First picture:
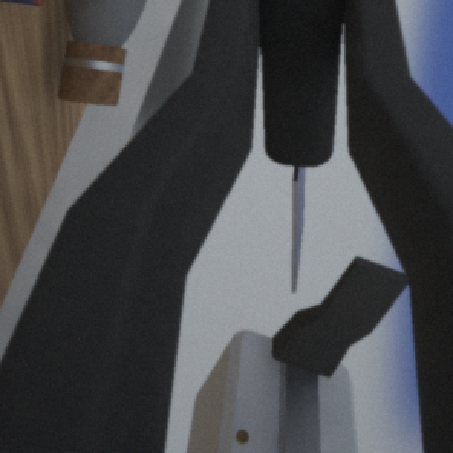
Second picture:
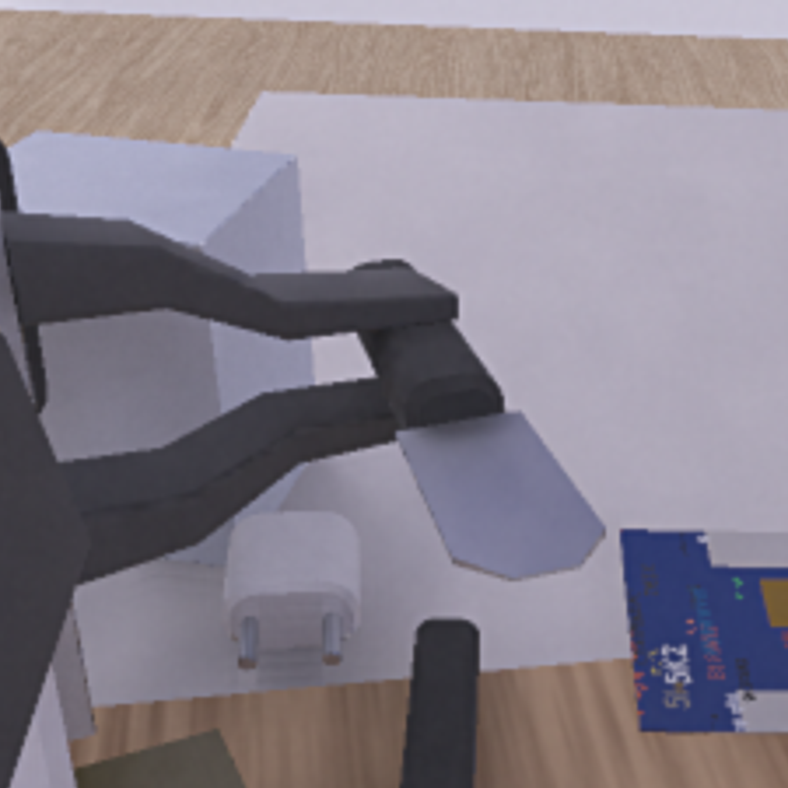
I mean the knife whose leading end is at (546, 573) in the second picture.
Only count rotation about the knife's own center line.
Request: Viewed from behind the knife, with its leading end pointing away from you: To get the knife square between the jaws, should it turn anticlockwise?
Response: yes

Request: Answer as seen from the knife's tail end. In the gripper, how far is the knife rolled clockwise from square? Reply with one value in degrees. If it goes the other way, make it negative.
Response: 5

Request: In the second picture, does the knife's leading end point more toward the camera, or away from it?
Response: toward

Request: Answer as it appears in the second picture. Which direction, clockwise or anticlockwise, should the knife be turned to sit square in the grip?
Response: clockwise
